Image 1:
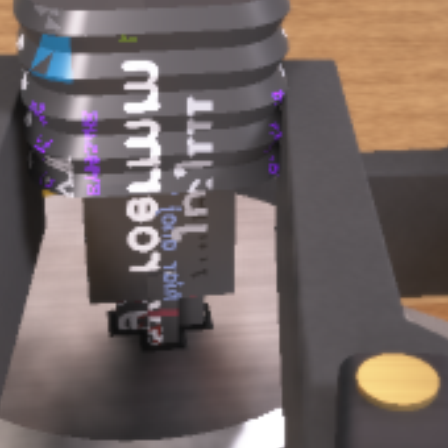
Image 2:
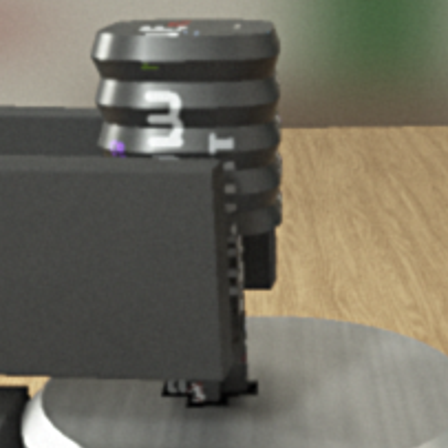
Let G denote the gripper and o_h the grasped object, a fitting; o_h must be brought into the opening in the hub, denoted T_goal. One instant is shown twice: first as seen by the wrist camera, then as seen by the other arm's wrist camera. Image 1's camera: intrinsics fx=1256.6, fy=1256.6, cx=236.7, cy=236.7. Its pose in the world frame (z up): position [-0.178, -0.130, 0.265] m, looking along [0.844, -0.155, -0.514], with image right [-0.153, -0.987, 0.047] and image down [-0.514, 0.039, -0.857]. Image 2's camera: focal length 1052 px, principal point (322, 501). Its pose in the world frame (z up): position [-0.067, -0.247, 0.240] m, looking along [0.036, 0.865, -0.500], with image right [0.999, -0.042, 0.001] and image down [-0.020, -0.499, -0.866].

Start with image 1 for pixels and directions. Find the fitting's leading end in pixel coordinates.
(160, 319)
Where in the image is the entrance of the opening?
(159, 319)
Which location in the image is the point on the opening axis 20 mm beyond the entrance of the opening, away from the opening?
(155, 140)
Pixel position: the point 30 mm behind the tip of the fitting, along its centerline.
(152, 36)
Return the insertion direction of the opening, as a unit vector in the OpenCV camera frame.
[-0.01, 0.85, 0.52]
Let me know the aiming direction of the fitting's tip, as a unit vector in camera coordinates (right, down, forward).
[-0.01, 0.86, 0.52]
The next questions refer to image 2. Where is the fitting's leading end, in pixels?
(208, 387)
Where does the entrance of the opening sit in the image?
(210, 388)
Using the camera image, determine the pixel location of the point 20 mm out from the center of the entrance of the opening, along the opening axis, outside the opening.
(200, 200)
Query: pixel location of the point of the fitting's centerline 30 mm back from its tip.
(192, 90)
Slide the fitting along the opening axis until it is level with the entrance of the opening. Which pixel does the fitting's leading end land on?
(208, 388)
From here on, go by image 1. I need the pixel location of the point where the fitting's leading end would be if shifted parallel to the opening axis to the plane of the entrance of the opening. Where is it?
(160, 320)
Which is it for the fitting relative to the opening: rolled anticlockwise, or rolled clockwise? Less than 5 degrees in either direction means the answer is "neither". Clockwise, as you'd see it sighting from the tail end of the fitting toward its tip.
neither
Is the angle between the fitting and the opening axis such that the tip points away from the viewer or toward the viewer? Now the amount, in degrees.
Toward, 0.1 degrees
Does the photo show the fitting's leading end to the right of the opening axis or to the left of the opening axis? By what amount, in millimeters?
0 mm
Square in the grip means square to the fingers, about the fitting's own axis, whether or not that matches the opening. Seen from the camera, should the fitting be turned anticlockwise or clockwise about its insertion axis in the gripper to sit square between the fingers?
Clockwise
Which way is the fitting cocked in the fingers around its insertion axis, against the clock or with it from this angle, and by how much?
Against the clock, 8.4°
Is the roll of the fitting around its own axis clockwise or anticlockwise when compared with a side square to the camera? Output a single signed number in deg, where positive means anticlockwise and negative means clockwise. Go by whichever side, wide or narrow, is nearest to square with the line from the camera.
4.3
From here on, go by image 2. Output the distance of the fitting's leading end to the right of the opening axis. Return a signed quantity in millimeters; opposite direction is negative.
0
